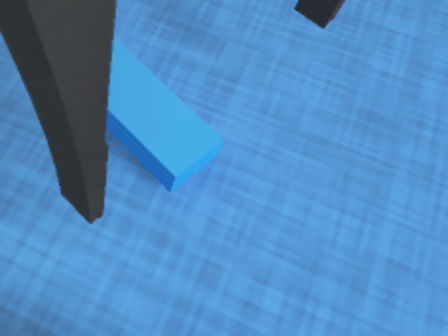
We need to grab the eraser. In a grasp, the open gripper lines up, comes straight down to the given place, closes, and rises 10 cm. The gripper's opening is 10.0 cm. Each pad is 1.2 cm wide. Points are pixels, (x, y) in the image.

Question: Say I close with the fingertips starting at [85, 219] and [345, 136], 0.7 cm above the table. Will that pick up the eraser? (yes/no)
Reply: no
